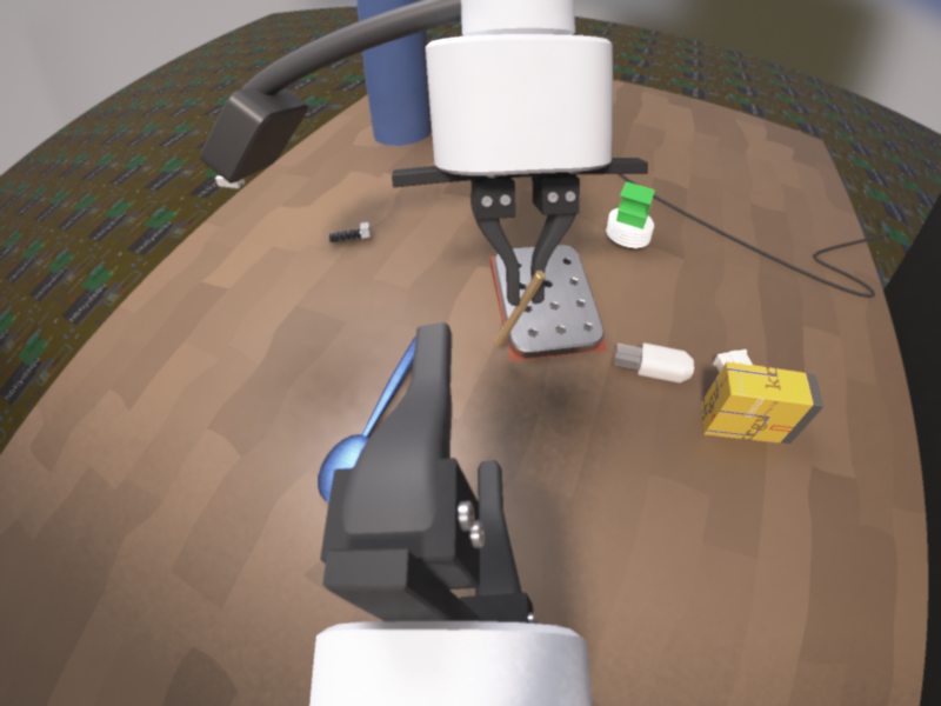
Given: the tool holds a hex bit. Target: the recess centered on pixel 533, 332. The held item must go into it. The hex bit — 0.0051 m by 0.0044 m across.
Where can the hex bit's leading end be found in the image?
[498, 343]
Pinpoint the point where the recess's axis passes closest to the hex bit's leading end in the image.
[533, 328]
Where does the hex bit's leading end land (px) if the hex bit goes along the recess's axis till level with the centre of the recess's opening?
[498, 347]
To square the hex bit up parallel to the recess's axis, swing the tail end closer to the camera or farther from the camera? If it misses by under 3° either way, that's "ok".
ok
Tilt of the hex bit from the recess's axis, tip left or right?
left
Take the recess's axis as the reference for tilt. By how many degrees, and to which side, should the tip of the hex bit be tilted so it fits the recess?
16° to the right
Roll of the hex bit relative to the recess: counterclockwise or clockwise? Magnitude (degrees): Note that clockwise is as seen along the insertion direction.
Unclear from this view: somewhere between 48° clockwise and 9° clockwise. I'd look again from closer, or from another side.
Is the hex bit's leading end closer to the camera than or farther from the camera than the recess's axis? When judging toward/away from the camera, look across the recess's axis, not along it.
closer
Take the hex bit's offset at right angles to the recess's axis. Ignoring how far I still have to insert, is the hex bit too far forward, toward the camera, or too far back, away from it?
It's too far forward.
